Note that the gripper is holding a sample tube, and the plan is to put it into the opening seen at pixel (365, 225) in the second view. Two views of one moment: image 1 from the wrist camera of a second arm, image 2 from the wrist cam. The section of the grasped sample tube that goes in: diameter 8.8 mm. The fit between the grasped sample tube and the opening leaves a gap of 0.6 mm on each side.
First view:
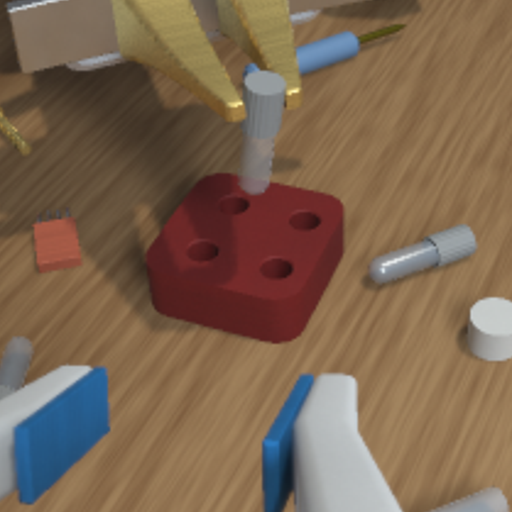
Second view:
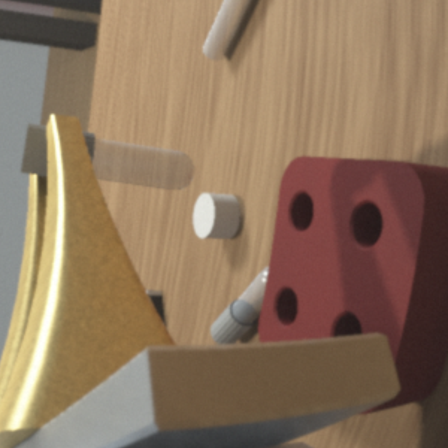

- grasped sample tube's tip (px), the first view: (252, 190)
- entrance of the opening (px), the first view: (202, 250)
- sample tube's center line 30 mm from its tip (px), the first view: (262, 108)
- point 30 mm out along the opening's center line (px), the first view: (194, 174)
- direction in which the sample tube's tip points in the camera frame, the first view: [-0.10, 0.65, 0.75]
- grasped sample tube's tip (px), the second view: (193, 173)
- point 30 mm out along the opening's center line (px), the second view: (257, 220)
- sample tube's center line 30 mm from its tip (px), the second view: (63, 153)
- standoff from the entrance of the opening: 34.4 mm
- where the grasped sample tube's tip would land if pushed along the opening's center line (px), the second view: (311, 184)
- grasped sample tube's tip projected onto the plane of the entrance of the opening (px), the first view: (257, 280)
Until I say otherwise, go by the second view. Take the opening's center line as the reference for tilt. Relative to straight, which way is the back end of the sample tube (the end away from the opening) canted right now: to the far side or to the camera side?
Far side
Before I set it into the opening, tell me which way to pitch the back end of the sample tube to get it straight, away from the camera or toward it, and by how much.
Toward the camera by 9°
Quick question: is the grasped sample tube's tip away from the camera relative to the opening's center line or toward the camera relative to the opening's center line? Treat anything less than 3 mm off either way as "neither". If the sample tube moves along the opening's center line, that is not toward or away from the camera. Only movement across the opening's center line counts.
away
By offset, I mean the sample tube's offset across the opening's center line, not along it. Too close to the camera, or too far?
Too far.
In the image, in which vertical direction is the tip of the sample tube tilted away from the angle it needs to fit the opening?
Down
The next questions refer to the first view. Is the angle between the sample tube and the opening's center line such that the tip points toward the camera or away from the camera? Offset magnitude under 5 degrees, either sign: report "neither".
away
